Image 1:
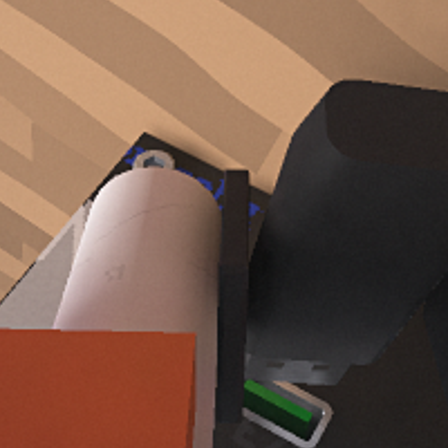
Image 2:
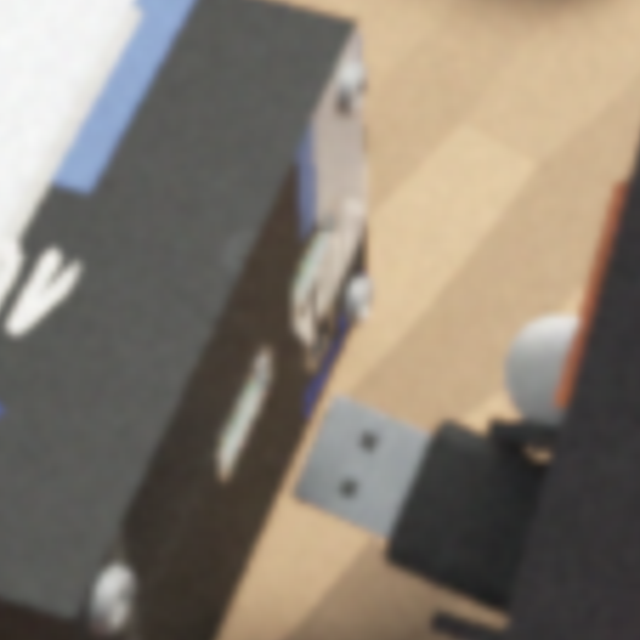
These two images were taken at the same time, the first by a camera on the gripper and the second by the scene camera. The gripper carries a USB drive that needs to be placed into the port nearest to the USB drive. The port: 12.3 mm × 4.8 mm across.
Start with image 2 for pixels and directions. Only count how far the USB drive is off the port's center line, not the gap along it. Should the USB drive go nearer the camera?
Yes
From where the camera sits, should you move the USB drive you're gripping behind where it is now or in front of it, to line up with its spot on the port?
In front
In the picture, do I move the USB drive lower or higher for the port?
Move it higher in the picture.
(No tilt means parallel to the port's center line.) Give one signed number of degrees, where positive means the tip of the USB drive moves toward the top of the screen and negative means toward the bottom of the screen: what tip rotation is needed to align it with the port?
-7
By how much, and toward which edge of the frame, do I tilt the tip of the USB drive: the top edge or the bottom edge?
7° toward the bottom edge
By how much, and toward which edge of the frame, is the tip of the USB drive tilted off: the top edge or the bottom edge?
7° toward the top edge
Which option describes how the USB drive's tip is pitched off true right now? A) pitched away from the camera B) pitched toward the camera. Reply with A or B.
A
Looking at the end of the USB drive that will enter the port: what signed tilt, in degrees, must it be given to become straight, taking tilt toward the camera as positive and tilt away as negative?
3°
